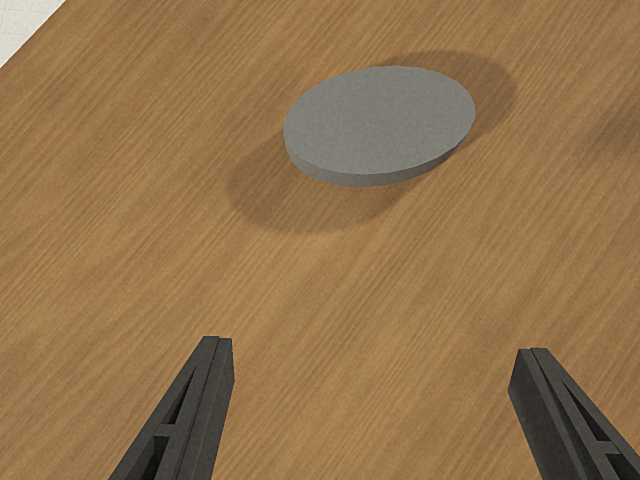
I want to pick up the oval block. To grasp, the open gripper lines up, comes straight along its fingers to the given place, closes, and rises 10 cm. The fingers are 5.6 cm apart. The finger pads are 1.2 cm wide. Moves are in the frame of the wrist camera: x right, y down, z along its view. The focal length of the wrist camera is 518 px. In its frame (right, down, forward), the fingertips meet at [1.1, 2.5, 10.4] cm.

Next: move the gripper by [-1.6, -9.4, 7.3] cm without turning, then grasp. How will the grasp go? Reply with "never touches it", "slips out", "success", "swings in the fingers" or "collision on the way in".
never touches it

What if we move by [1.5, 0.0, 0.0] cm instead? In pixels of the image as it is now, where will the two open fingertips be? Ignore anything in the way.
[308, 359] and [587, 369]
